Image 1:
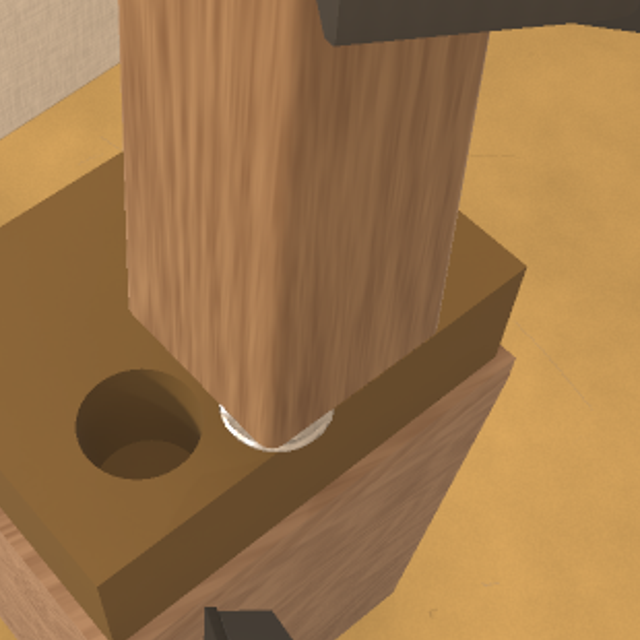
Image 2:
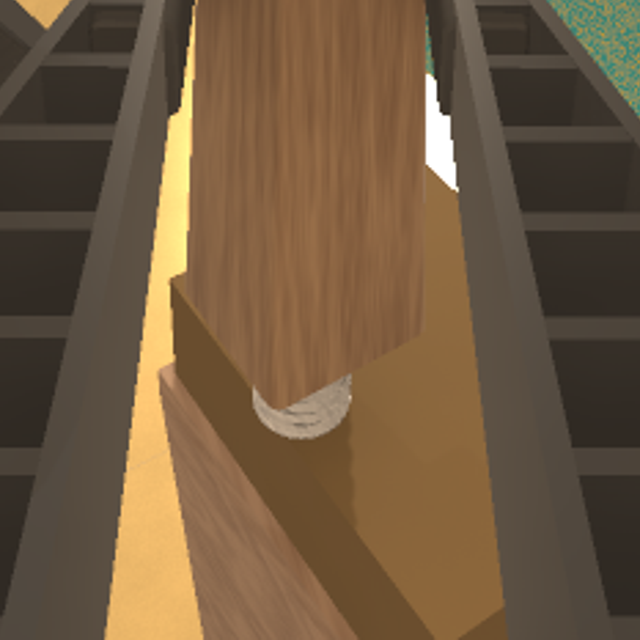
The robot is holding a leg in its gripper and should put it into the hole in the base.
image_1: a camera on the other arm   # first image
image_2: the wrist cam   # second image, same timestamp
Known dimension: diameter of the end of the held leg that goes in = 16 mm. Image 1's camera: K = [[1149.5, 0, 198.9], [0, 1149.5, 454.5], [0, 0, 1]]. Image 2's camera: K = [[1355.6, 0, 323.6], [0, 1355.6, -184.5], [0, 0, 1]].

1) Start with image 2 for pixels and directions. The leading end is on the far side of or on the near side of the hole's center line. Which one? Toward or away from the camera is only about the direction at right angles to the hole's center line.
Near side

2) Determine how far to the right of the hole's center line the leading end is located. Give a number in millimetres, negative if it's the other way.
+0.1

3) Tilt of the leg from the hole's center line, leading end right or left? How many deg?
1 degree left

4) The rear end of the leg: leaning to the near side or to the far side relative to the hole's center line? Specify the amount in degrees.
1 degree to the near side
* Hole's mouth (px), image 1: (139,422)
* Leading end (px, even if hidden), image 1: (275,404)
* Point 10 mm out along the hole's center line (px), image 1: (133,383)
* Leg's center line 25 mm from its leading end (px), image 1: (283,291)
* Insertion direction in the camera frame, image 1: [0.03, 0.48, 0.88]
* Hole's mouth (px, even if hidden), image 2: (300,310)
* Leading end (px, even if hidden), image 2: (301,398)
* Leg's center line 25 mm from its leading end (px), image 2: (303,285)
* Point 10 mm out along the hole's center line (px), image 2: (300,267)
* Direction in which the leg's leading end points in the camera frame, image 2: [-0.02, 0.88, 0.47]
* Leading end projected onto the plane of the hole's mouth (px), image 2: (301,401)
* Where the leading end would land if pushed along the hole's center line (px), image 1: (275,407)
